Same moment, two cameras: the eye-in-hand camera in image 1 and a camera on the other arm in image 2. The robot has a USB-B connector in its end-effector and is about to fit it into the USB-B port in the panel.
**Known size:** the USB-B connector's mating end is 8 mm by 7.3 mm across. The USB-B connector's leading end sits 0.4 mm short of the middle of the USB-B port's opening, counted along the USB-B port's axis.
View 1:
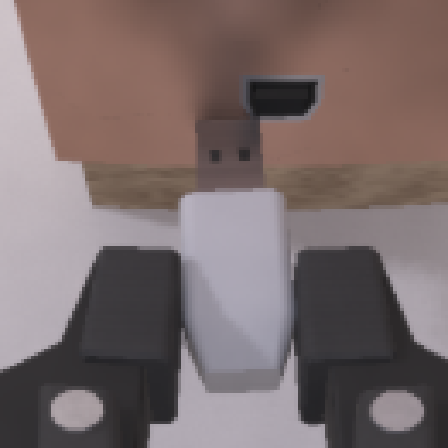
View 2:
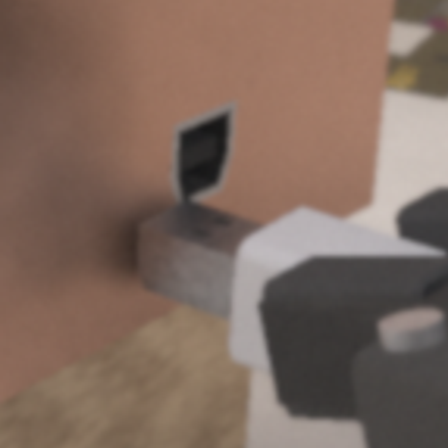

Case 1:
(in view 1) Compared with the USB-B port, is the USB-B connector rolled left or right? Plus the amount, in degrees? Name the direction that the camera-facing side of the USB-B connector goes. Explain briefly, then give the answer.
Across its leading end, its midline runs from [196, 135] to [258, 132]
Matched to the USB-B port, that would run from [196, 135] to [258, 132]
So it's rolled about 0°
So: 0 degrees
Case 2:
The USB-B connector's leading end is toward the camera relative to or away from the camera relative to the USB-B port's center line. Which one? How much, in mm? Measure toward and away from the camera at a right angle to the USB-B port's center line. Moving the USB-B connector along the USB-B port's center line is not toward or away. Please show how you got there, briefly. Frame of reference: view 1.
View 1: leading end at [227, 134], USB-B port at [281, 98]
View 2: leading end at [159, 245], USB-B port at [202, 156]
Let g be the gap along the axis, d the offset away from view 1's camera, and s the offset to the right in view 1
s ≈ -6.8 mm
In view 1 it looks 4.4 mm out along the axis: 0.8 g + 0.6 d + 0.02 s = 4.4
In view 2 it looks 9.4 mm across the axis (down is positive): 0.89 d - 0.46 s = 9.4
Solving: g = 0.4 mm, d = 7.0 mm
So: away, 7.0 mm
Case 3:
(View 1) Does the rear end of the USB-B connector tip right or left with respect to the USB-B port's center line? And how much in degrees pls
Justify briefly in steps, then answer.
Leading end at [227, 134]
30 mm back along its center line: [240, 350]
If it were straight, that would be at [224, 349]
The difference has a component of 16.1 px right
At about 9.29 px/mm, that's 16.1 / 9.29 = 1.7 mm
Its rear end leans asin(1.7 / 30) = 3° that way, so its leading end points left
So: right, 3 degrees
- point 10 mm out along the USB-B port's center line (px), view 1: [284, 166]
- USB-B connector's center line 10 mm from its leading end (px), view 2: [246, 275]
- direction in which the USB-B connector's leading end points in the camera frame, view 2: [-0.82, -0.29, 0.49]
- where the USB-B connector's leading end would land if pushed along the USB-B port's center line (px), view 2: [156, 243]
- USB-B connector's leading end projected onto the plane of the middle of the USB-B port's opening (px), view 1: [227, 131]
